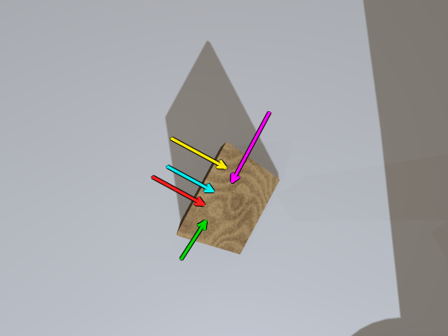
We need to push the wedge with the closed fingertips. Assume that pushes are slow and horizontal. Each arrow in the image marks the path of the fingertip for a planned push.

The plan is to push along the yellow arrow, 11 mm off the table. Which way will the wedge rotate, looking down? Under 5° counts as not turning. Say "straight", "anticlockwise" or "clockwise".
clockwise
